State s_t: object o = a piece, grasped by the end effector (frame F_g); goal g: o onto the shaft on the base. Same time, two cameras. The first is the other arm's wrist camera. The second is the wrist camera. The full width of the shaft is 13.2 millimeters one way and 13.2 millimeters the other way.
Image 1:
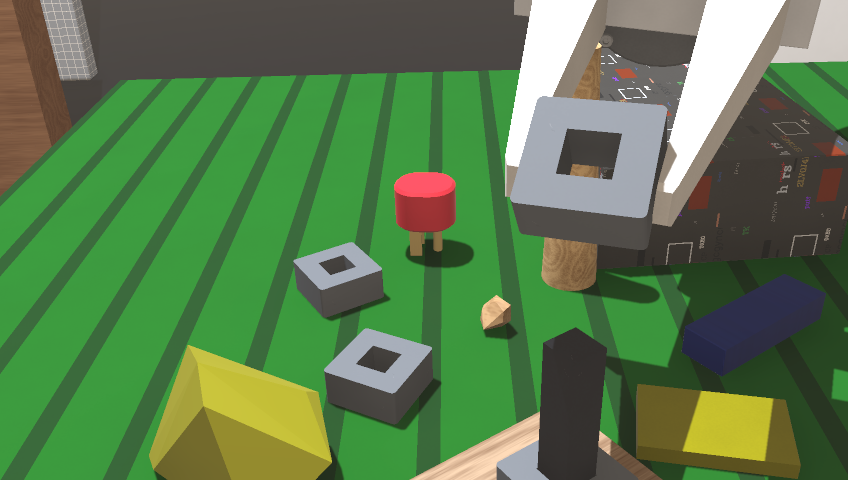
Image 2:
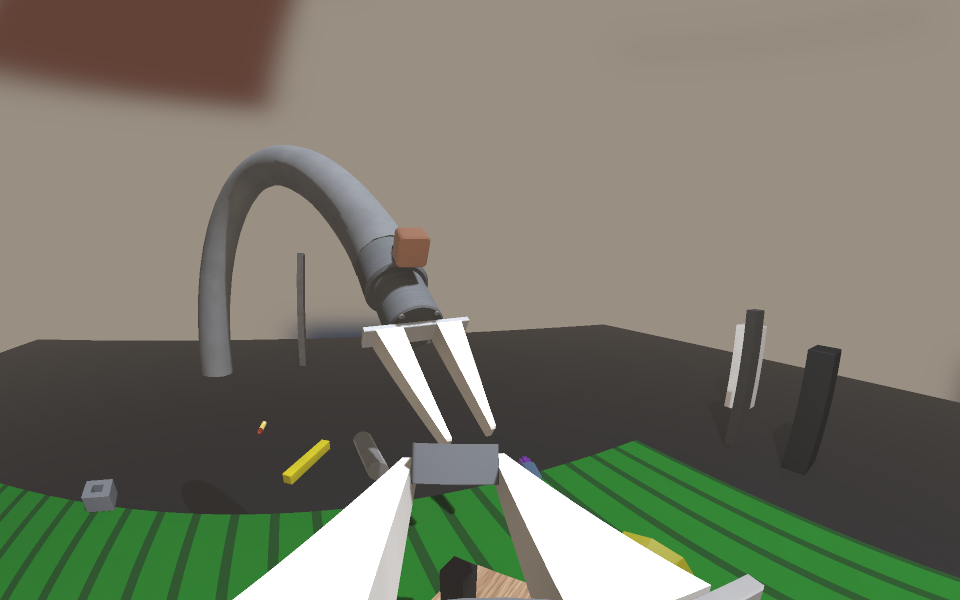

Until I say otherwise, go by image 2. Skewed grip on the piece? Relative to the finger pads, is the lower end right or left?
Left
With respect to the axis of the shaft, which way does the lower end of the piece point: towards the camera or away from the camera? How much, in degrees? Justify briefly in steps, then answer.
If it were straight, the piece would be seen about 56° from end-on
It's seen about 89° from end-on
Its rear end leans 89 - 56 = 33° away from the camera, so its lower end points towards the camera
So: Towards, 33 degrees
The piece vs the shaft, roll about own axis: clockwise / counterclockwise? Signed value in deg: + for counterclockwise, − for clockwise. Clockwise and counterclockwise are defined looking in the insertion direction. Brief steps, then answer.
Across its lower end, its midline runs from (413, 483) to (493, 484)
Matched to the shaft, that would run from (422, 482) to (489, 484)
So it's rolled about 35° counterclockwise
So: 35
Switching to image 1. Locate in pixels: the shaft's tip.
(574, 345)
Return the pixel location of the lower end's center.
(593, 188)
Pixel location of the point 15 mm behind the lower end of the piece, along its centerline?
(589, 155)
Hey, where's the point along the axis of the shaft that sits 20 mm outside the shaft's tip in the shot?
(578, 288)
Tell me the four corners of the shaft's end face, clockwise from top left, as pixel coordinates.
(543, 342), (575, 327), (607, 347), (573, 364)
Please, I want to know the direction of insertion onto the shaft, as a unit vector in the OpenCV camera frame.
[0.03, 0.87, 0.49]
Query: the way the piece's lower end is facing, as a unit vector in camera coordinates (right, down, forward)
[0.23, 0.49, 0.84]
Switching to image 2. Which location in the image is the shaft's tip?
(458, 568)
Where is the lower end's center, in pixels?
(454, 484)
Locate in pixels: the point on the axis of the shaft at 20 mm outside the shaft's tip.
(458, 539)
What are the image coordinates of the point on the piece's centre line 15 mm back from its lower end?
(454, 449)
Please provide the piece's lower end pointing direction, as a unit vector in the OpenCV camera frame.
[0.01, 0.89, -0.45]
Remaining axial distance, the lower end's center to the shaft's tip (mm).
51.8 mm
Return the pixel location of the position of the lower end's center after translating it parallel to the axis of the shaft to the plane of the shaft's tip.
(454, 567)
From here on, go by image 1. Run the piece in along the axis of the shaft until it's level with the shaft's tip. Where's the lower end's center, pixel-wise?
(581, 347)
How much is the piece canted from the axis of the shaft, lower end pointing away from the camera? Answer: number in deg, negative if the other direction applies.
32
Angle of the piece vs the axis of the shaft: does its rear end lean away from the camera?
No
